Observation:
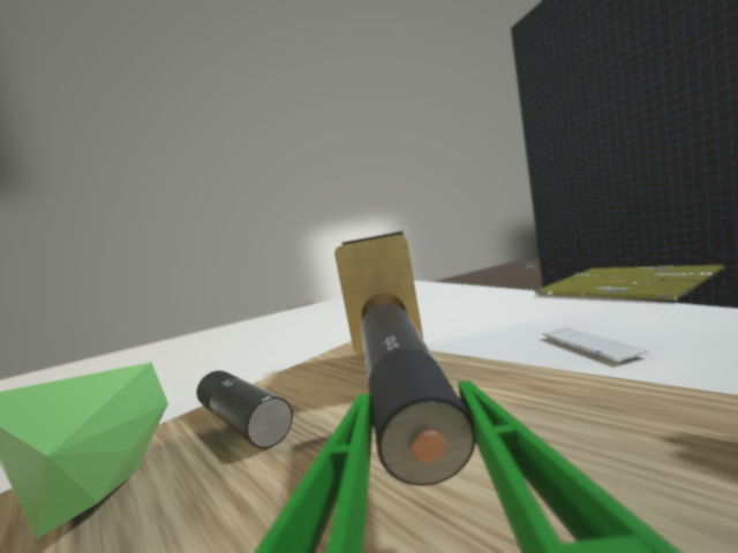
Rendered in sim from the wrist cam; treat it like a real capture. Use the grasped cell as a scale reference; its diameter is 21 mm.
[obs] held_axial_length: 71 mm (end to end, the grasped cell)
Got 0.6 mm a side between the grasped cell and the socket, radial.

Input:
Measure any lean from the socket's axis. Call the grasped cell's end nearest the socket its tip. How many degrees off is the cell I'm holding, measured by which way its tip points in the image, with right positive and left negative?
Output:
-6°
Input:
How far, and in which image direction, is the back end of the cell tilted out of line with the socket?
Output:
6° to the right
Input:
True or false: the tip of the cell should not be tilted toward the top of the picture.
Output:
True
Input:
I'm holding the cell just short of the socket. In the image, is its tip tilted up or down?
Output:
Up
